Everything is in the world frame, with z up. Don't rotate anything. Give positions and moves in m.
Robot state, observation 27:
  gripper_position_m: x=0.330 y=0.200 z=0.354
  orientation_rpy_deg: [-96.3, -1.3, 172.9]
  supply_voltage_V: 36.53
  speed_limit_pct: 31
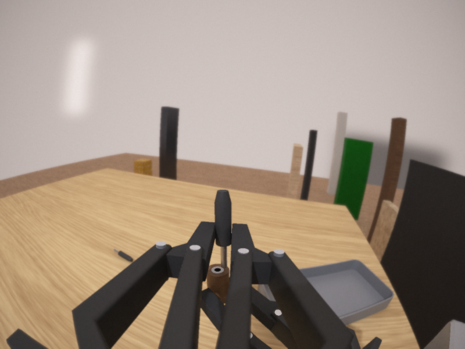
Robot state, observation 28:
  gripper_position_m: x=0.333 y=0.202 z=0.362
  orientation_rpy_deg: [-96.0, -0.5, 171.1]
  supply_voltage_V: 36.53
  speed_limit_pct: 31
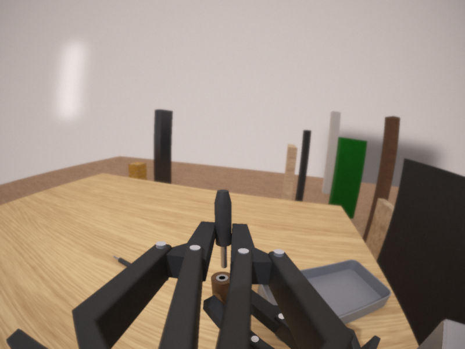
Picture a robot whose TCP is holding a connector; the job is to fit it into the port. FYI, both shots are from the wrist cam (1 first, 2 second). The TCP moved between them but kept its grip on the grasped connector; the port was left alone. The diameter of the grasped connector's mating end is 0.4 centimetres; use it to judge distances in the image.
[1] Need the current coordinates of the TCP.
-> x=0.333 y=0.202 z=0.362
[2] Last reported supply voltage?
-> 36.53 V
